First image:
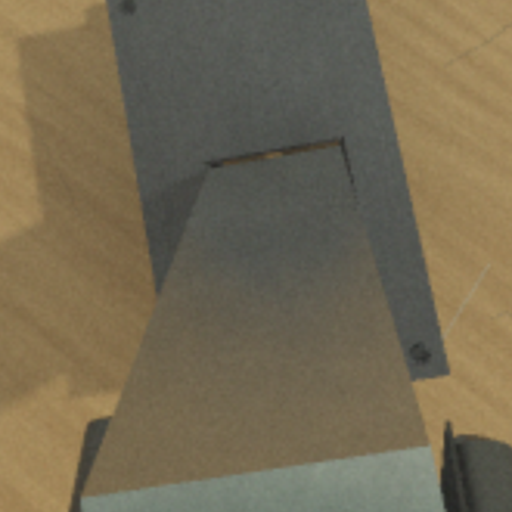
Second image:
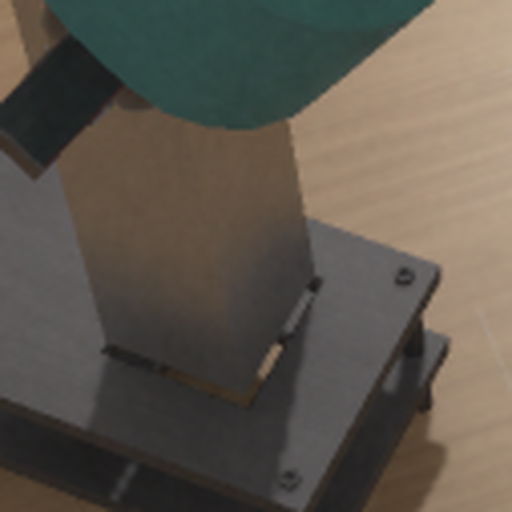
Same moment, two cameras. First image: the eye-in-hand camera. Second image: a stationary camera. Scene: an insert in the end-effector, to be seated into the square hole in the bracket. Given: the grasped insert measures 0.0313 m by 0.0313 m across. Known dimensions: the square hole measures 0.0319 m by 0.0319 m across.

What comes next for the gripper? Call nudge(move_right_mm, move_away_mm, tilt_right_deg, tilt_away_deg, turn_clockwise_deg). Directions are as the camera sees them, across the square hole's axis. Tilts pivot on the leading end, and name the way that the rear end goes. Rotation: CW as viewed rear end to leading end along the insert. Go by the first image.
nudge(0.0, 0.1, 0, 0, 0)
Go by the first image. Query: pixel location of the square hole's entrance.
[288, 224]
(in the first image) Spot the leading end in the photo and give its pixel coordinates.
[287, 227]
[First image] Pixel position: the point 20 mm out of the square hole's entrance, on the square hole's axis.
[288, 251]
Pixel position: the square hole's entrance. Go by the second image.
[213, 315]
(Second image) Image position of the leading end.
[211, 307]
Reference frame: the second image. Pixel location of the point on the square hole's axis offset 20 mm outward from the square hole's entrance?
[201, 260]
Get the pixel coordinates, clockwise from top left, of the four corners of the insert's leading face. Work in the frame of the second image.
[178, 223], [315, 273], [244, 394], [105, 342]
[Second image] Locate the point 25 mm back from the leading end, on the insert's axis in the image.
[195, 237]
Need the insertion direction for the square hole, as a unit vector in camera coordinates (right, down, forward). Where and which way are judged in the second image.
[-0.01, 0.53, 0.85]
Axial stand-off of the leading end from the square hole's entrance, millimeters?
3.1 mm
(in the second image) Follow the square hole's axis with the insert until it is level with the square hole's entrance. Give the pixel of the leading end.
[213, 315]
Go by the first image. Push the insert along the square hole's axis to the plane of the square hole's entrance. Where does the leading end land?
[287, 223]
